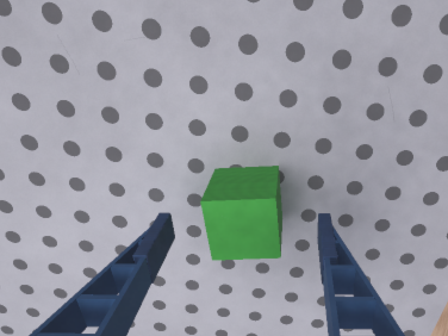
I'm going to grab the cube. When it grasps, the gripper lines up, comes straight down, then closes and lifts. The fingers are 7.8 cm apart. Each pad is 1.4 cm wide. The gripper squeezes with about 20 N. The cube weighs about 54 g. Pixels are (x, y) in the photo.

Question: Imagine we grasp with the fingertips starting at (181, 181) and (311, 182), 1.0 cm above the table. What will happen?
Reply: It's held firmly, and lifts cleanly.
